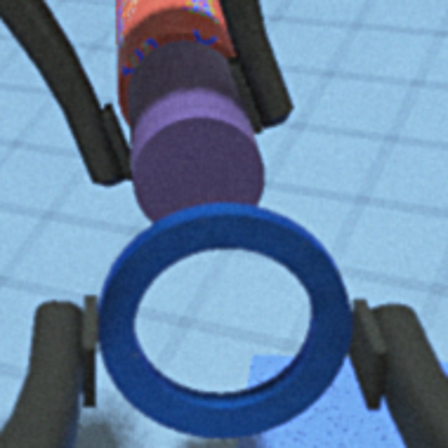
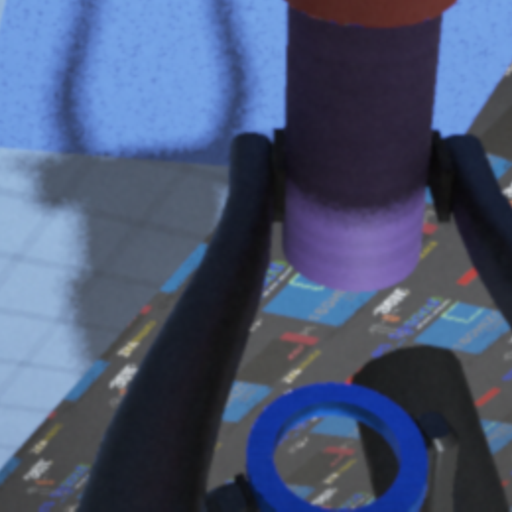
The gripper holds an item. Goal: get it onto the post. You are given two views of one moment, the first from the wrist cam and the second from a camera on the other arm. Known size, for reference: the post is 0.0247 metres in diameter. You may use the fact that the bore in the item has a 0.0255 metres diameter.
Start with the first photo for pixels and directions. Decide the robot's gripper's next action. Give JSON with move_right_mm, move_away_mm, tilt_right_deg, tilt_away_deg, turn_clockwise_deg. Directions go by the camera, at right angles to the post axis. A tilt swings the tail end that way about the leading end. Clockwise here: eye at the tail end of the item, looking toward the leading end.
{"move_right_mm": 0.2, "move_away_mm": -0.1, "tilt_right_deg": 0, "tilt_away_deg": 0, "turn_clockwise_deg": 0}
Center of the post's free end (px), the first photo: (198, 179)
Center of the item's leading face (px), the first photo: (222, 316)
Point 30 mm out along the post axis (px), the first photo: (211, 250)
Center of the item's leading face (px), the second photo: (336, 452)
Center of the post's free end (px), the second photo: (350, 243)
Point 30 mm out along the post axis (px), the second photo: (343, 369)
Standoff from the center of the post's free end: 5.19 cm
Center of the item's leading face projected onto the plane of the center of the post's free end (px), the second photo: (349, 243)
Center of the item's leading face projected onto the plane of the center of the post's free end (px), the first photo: (197, 180)
